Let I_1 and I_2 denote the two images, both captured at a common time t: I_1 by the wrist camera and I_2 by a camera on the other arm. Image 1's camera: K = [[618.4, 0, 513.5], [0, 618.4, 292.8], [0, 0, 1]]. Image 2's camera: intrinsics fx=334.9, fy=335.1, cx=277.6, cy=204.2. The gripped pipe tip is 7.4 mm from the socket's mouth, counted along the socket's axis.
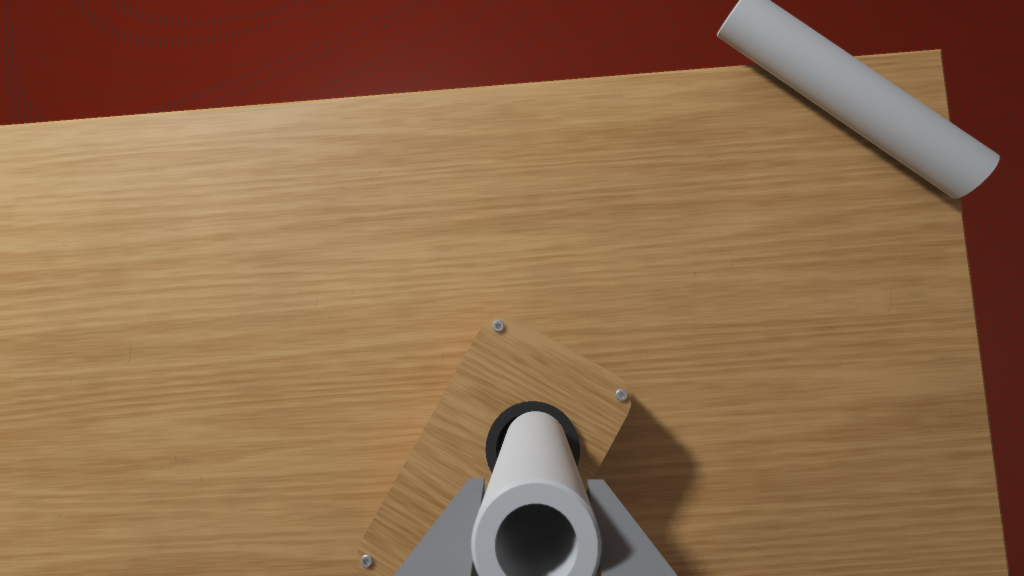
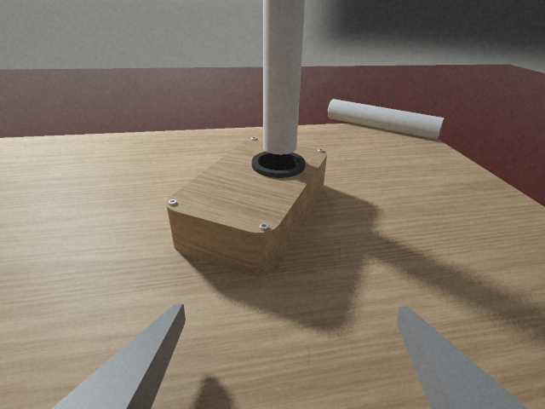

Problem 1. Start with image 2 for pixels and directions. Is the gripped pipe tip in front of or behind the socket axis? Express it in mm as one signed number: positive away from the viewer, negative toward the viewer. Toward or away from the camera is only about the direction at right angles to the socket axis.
+4.0
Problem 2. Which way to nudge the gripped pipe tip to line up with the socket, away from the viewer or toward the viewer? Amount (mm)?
Toward, 4.0 mm
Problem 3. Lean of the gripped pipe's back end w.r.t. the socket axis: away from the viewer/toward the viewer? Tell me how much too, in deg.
Away, 1 deg
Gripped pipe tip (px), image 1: (535, 442)
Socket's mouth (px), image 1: (532, 449)
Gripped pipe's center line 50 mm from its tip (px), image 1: (535, 468)
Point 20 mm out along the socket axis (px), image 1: (532, 460)
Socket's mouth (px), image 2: (278, 160)
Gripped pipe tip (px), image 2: (279, 147)
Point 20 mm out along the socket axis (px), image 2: (279, 130)
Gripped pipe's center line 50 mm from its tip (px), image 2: (282, 63)
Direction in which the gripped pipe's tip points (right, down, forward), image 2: [-0.02, 0.85, 0.53]
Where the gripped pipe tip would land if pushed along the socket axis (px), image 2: (279, 158)
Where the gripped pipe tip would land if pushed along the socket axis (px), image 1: (535, 438)
